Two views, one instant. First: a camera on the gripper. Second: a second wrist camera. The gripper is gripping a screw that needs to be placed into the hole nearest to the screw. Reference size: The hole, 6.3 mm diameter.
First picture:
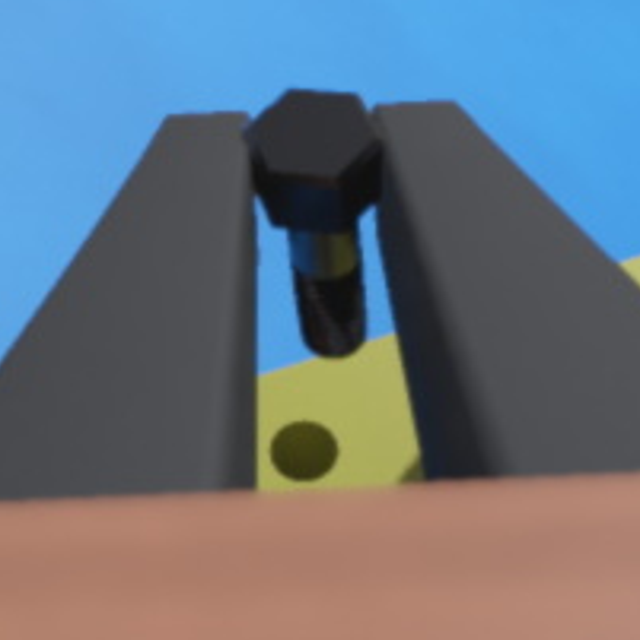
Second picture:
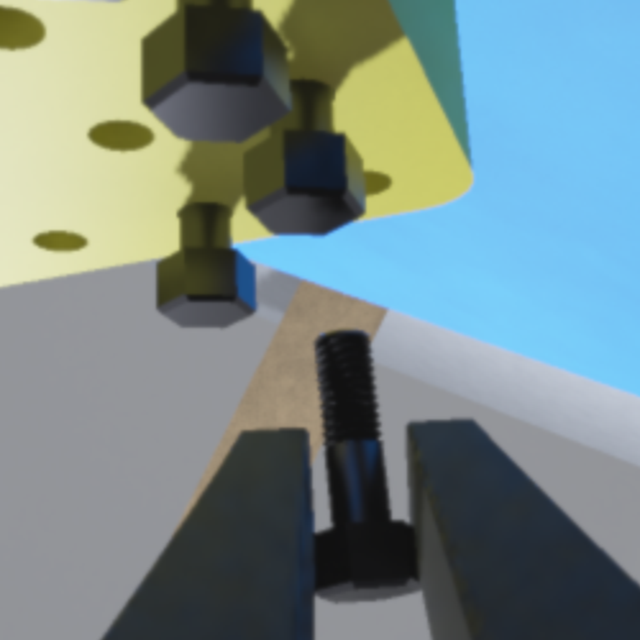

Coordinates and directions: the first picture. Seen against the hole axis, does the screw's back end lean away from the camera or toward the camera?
Toward
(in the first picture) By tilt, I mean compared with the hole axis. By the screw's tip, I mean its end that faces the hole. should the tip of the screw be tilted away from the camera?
no
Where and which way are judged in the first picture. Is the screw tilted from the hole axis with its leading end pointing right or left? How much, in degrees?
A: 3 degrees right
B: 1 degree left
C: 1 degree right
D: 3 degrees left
A
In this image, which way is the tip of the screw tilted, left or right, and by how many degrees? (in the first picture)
Right, 3 degrees
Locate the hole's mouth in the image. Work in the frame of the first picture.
[303, 450]
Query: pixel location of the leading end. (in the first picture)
[334, 331]
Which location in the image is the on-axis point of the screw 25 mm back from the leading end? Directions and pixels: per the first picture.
[312, 135]
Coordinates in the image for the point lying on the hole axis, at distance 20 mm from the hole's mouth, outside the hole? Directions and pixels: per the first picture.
[296, 316]
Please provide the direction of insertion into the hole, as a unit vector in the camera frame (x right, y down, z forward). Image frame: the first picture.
[0.05, 0.77, 0.63]
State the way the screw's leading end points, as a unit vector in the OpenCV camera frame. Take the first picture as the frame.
[0.10, 0.75, 0.66]
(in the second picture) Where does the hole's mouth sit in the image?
[362, 184]
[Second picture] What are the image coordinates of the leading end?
[341, 338]
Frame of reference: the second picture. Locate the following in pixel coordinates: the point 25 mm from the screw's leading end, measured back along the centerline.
[369, 590]
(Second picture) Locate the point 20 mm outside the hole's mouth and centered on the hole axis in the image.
[374, 366]
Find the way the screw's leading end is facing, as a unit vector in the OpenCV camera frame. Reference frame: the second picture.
[-0.09, -0.92, 0.37]
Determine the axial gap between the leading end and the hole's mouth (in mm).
17 mm
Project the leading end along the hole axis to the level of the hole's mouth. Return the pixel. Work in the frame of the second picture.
[333, 188]
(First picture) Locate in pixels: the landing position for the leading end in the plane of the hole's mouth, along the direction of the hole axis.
[337, 442]
